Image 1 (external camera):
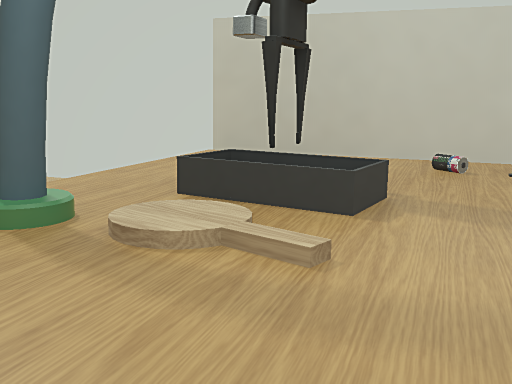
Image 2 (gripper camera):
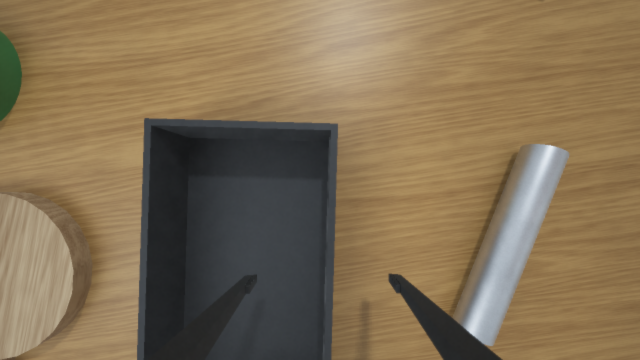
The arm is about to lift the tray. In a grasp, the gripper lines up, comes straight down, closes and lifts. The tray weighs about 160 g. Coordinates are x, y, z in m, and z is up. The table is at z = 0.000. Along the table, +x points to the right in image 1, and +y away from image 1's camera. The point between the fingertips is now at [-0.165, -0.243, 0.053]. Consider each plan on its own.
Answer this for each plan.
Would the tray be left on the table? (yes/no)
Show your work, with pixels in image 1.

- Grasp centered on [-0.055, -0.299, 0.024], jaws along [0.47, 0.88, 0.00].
Open fingertips: [377, 180] and [393, 172]
Their height above the table: 0.024 m
Way in: a finger hits the tray at [379, 163].
Answer: yes

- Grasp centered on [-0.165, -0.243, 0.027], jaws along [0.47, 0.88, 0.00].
Open fingertips: [272, 169] and [296, 163]
Their height above the table: 0.027 m
Way in: clear.
The fingers overlap it by 0.017 m from their tips.
Width at the pads: 0.003 m
Once gripped, the pads press on it head-on.
Weight: about 160 g
Center of mass: [281, 183], 0.058 m horizontally from the middle of where it's gripped
The pads can hold that.
Answer: no

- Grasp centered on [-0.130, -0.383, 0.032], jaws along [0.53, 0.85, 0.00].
Open fingertips: [314, 185] and [343, 176]
Their height above the table: 0.032 m
Way in: clear.
The fingers overlap it by 0.012 m from their tips.
Width at the pads: 0.003 m
Once gripped, the pads press on it head-on.
Weight: about 160 g
Center of mass: [281, 183], 0.097 m horizontally from the middle of where it's gripped
The pads can hold that.
Answer: no

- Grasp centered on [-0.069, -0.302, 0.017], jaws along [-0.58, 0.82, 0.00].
Open fingertips: [350, 179] and [398, 187]
Their height above the table: 0.017 m
Way in: clear.
The fingers overlap it by 0.026 m from their tips.
They meet a corner or a slope.
That's too steep for friction to hold.
Answer: yes

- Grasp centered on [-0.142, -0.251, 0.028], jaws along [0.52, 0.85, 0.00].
Open fingertips: [291, 169] and [317, 163]
Their height above the table: 0.028 m
Way in: clear.
The fingers overlap it by 0.015 m from their tips.
Width at the pads: 0.003 m
Once gripped, the pads press on it head-on.
Weight: about 160 g
Center of mass: [281, 183], 0.055 m horizontally from the middle of where it's gripped
The pads can hold that.
Answer: no

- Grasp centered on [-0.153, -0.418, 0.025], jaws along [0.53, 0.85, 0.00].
Open fingertips: [290, 199] and [325, 187]
Their height above the table: 0.025 m
Way in: a finger hits the tray at [326, 168].
Answer: yes

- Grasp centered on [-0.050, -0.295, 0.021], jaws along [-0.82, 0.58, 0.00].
Open fingertips: [360, 175] and [419, 181]
Their height above the table: 0.021 m
Way in: clear.
Between the pads: nothing. They close 0.004 m to the side of it.
Answer: yes
